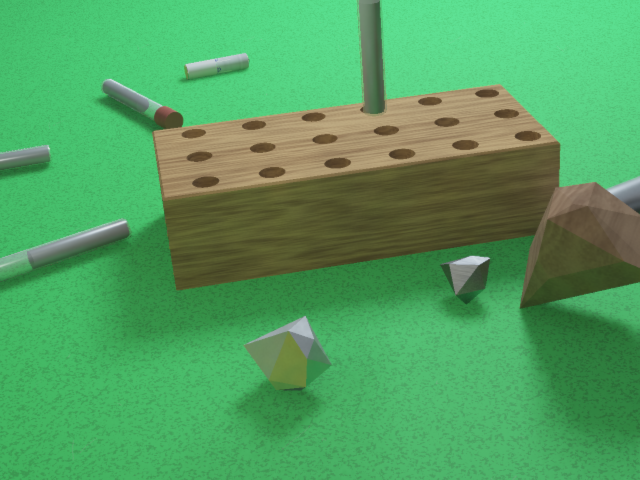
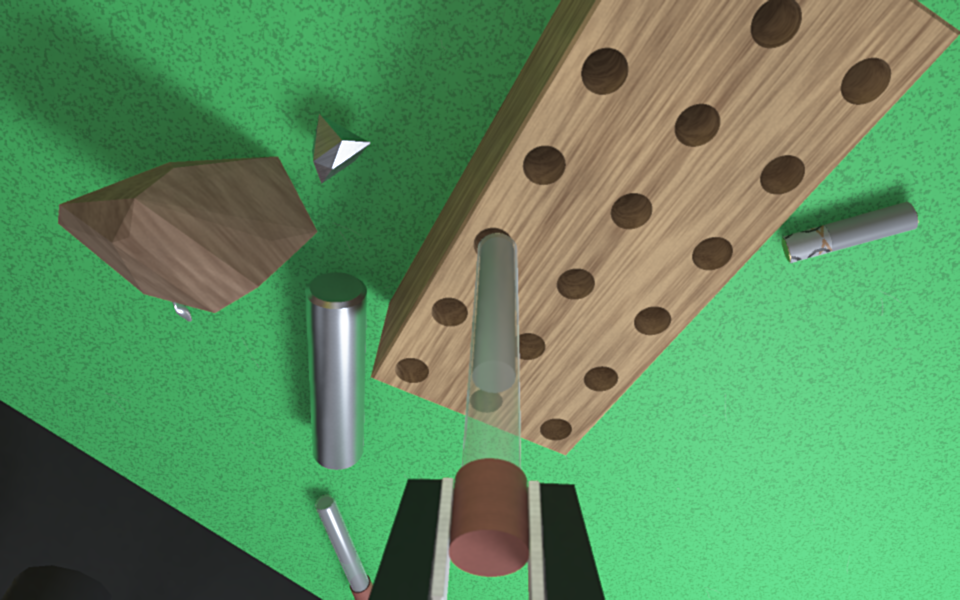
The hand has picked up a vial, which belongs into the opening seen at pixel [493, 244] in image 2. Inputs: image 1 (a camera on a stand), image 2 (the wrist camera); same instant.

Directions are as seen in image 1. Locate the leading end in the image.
[375, 112]
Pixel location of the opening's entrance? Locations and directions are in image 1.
[402, 153]
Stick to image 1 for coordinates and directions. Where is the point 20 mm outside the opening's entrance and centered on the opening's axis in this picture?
[400, 113]
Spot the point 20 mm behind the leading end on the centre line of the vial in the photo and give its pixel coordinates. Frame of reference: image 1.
[372, 69]
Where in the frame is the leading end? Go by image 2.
[497, 248]
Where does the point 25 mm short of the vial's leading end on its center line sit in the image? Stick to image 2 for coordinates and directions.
[495, 303]
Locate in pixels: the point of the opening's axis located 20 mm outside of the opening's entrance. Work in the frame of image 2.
[491, 281]
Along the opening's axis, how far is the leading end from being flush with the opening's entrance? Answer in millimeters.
24 mm
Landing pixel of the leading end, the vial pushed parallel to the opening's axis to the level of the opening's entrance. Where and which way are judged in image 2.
[498, 205]
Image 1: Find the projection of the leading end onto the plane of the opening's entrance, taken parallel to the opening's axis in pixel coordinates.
[377, 162]
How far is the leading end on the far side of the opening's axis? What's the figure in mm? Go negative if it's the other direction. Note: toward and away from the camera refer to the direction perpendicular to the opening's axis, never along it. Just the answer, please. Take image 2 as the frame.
-14
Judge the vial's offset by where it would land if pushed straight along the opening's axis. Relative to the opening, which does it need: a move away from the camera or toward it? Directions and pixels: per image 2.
away
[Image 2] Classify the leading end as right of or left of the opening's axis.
right
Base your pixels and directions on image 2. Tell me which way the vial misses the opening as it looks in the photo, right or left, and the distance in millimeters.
Right, 1 millimeter
